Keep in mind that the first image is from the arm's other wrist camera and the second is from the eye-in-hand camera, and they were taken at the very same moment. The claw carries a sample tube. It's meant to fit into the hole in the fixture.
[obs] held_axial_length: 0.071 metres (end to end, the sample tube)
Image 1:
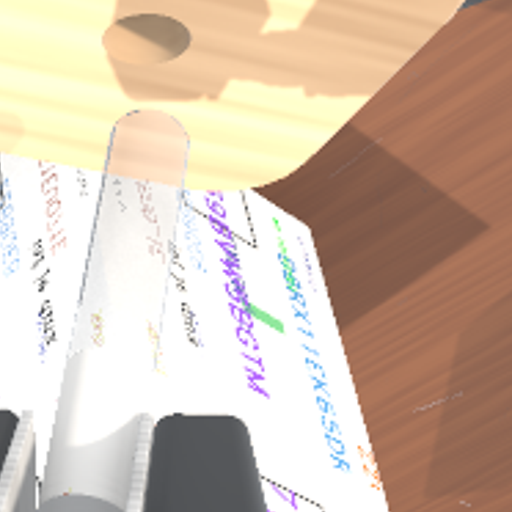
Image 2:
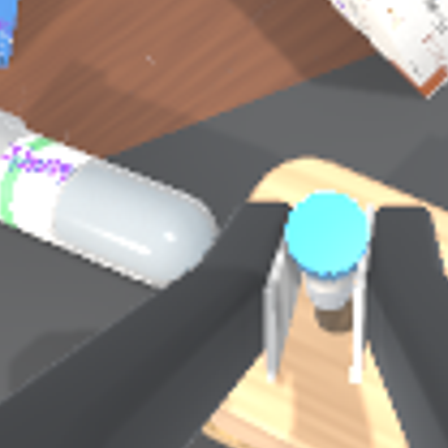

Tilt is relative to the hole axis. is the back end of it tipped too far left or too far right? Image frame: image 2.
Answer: right
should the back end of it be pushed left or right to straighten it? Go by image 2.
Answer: left
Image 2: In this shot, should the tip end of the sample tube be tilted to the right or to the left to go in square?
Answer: It should be tilted to the right.
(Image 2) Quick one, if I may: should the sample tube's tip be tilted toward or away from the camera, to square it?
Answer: Toward
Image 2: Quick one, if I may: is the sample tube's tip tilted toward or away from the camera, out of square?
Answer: Away
